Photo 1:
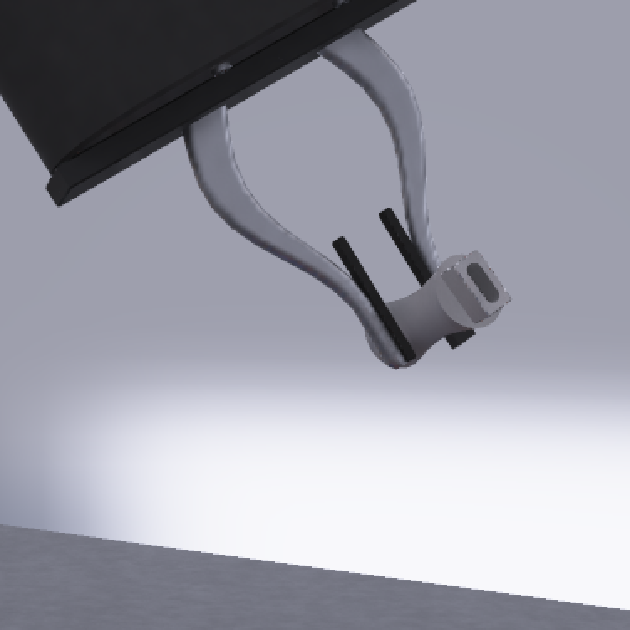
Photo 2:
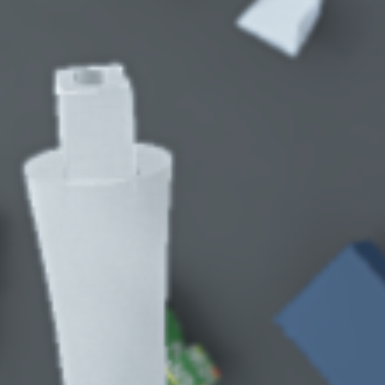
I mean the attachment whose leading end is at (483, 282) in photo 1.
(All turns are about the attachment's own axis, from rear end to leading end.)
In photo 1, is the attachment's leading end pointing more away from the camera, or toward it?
Toward

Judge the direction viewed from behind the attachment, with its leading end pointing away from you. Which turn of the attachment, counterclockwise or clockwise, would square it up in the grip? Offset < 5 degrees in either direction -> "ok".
ok

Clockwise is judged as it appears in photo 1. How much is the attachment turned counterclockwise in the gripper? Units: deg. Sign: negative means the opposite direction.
4
